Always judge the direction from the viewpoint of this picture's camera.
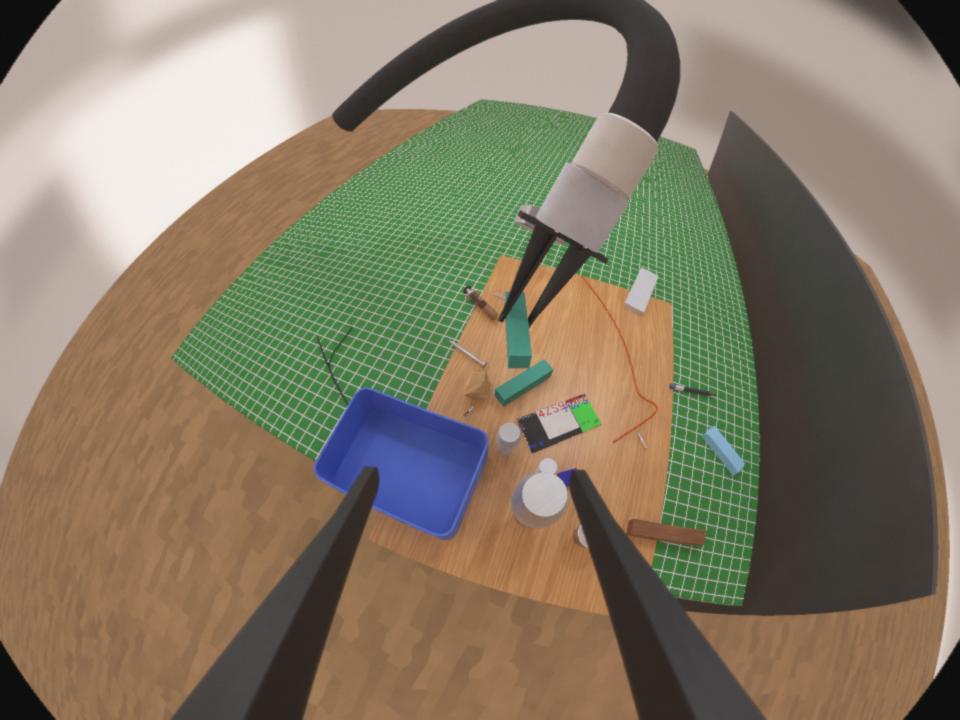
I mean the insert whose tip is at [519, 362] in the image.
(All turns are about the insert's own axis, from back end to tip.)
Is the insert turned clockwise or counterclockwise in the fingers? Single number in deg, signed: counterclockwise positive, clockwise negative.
26
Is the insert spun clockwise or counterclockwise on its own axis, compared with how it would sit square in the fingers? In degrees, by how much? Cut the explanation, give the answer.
Counterclockwise, 26°
